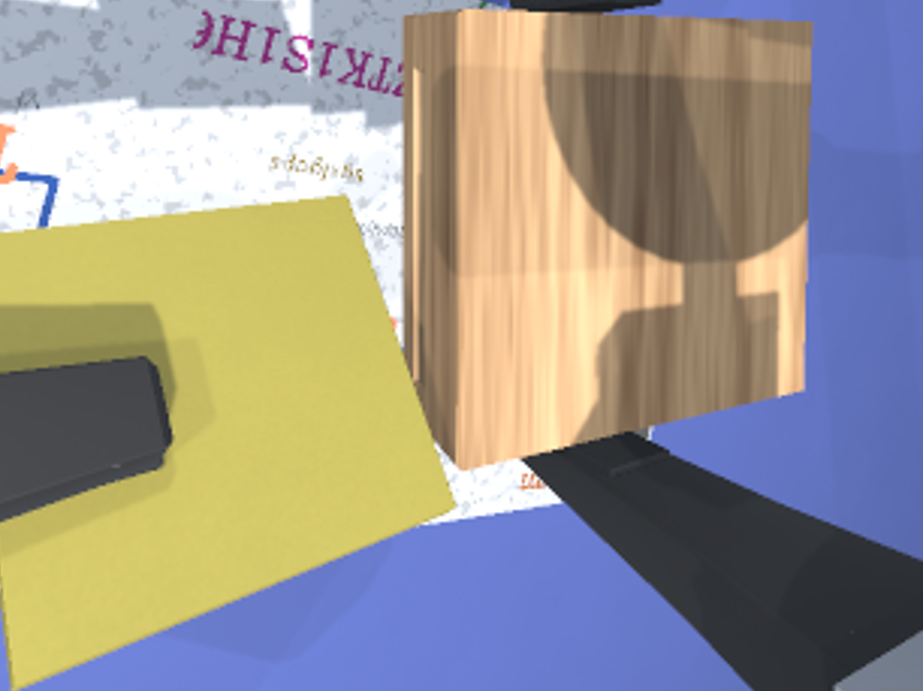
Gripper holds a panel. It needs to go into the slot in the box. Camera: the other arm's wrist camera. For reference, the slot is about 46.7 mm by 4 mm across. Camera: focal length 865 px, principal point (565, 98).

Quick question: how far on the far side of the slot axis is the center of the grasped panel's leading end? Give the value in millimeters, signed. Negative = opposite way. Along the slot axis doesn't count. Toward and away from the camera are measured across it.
-3.6
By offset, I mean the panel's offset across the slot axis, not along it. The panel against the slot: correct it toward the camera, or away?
away
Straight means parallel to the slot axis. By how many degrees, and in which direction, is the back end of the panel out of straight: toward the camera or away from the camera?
13°, toward the camera
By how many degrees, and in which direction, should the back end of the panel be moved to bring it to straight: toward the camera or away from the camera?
13°, away from the camera
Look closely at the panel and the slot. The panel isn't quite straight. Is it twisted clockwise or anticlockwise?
anticlockwise
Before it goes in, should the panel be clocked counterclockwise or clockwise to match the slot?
clockwise
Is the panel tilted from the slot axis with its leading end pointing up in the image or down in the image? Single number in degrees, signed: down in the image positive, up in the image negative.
-4
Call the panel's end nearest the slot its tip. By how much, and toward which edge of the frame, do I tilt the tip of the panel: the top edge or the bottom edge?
4° toward the bottom edge
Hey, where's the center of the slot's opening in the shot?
(419, 229)
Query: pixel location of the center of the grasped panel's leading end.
(394, 342)
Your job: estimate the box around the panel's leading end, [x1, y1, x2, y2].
[341, 194, 457, 513]
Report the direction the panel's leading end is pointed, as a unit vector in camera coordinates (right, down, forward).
[0.75, -0.03, 0.66]
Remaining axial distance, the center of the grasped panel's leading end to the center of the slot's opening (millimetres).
6.1 mm
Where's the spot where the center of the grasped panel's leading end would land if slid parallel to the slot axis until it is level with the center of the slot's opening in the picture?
(436, 335)
